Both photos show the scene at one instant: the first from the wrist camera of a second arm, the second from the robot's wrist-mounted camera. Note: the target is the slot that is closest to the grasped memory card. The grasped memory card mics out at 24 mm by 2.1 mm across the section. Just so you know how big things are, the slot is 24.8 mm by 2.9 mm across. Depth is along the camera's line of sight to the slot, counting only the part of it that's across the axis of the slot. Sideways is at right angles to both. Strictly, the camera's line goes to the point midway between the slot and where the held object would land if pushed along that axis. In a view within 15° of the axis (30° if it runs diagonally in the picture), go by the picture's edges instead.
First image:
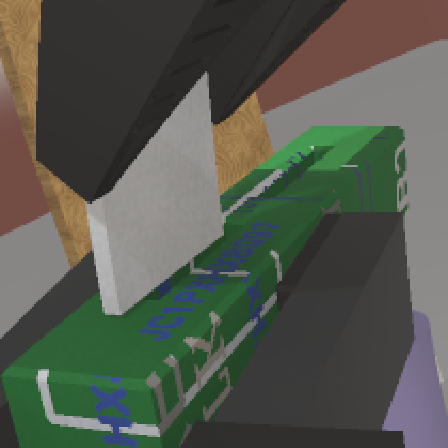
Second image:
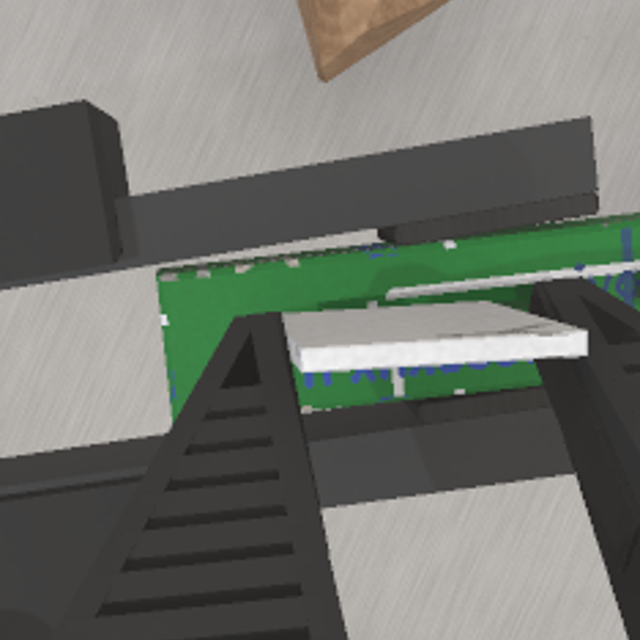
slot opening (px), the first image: (193, 254)
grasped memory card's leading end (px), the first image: (168, 272)
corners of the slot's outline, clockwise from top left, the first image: (133, 296), (223, 219), (244, 219), (156, 297)
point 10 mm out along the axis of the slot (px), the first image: (182, 171)
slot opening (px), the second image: (436, 308)
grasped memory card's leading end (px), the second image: (377, 317)
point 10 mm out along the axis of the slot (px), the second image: (458, 316)
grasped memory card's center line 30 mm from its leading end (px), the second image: (439, 349)
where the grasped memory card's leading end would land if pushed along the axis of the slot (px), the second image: (376, 316)
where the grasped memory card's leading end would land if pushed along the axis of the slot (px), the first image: (169, 276)
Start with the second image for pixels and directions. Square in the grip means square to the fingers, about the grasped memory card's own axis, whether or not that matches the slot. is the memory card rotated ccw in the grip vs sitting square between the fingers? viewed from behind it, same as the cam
no
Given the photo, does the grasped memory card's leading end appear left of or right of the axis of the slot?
left
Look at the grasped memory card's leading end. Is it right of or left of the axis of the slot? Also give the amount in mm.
left, 6.6 mm
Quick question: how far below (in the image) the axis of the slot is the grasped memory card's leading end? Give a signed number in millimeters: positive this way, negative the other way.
0.9
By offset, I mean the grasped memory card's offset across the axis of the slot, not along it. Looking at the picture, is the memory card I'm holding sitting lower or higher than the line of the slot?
lower
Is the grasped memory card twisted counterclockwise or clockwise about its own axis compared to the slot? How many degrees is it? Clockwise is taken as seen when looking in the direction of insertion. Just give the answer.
clockwise, 3 deg
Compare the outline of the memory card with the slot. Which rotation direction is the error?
Clockwise
